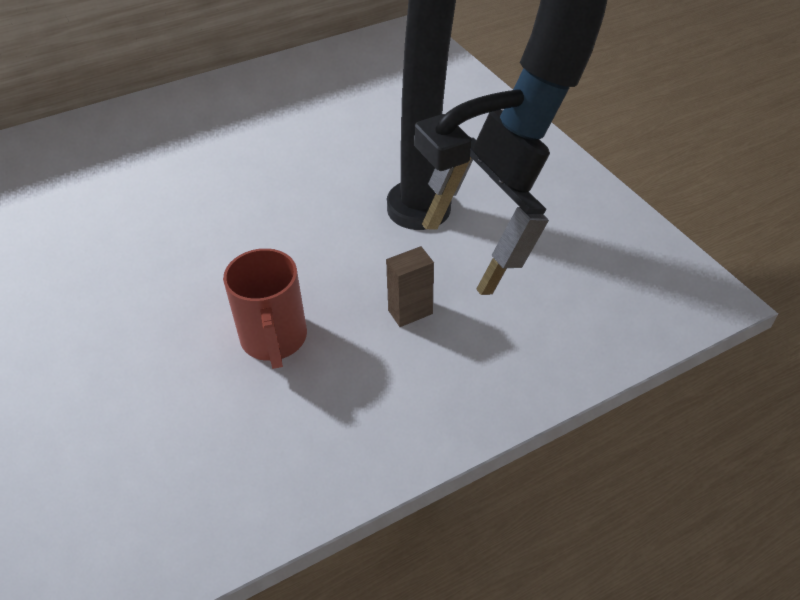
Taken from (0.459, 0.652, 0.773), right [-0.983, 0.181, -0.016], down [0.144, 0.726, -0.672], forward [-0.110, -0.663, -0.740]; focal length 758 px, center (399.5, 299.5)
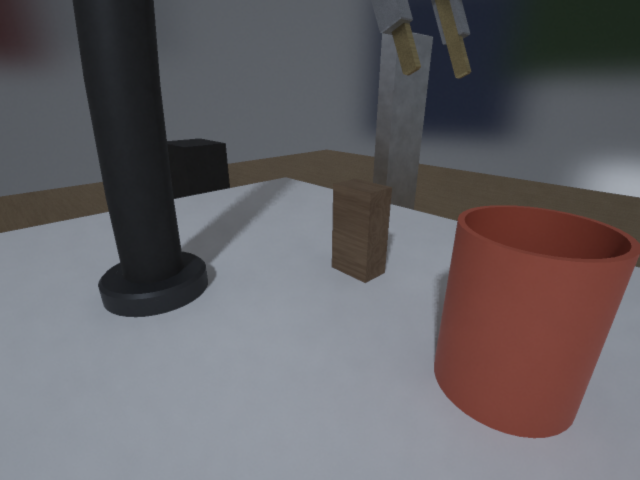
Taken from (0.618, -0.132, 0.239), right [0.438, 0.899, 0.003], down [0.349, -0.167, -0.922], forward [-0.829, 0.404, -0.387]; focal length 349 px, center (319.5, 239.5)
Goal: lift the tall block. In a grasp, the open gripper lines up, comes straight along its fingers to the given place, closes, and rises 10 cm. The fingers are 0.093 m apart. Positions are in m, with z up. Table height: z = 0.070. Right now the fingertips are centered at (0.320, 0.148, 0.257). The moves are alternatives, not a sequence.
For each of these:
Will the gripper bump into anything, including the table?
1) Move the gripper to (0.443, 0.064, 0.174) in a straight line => No
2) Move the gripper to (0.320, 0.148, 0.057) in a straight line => Yes
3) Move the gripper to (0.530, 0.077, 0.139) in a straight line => Yes
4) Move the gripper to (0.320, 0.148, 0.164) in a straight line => No
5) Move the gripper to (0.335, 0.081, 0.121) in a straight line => Yes
